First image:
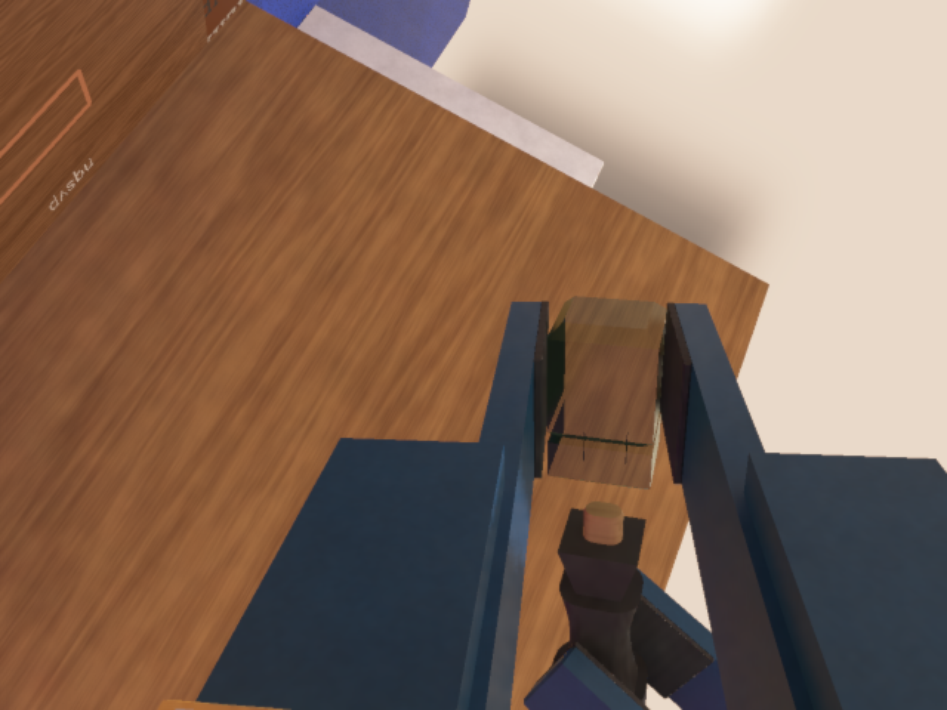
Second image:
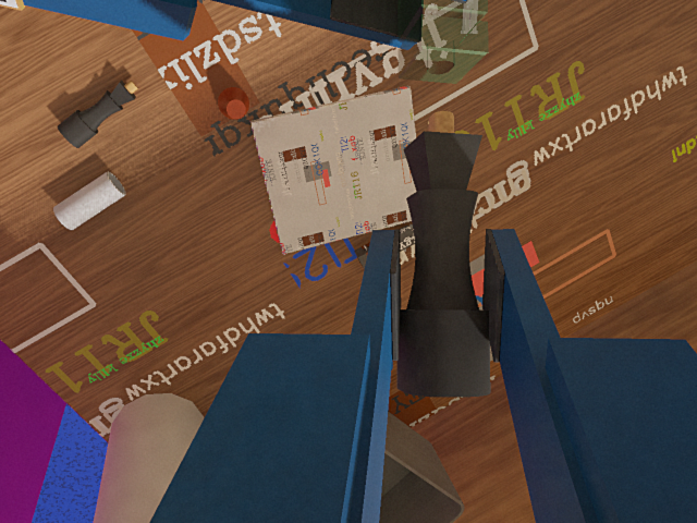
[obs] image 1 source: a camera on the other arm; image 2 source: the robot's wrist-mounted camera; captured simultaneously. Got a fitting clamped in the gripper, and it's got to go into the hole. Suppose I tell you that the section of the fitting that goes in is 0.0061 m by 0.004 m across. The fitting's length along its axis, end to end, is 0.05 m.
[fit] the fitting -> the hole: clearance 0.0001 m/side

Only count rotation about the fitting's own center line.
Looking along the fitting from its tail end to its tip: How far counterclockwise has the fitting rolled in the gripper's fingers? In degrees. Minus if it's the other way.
-18.5
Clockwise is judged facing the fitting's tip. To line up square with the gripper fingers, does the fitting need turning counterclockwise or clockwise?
Clockwise
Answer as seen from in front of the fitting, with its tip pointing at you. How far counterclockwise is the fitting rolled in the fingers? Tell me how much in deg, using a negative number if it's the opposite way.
+18.5
